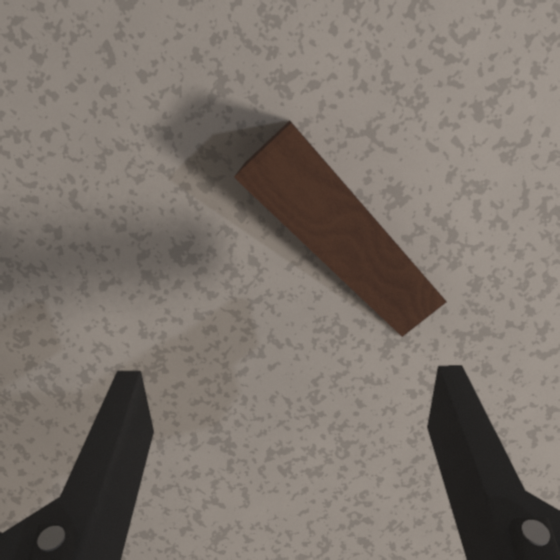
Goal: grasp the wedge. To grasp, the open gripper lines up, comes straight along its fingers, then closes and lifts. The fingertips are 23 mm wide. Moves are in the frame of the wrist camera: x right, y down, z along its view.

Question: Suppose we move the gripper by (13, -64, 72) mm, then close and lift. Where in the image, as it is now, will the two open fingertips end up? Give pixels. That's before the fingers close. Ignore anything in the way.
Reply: (225, 200) and (413, 196)

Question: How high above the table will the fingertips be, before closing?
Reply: 8 mm

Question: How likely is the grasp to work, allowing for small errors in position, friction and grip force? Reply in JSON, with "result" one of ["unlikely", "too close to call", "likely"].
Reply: {"result": "likely"}
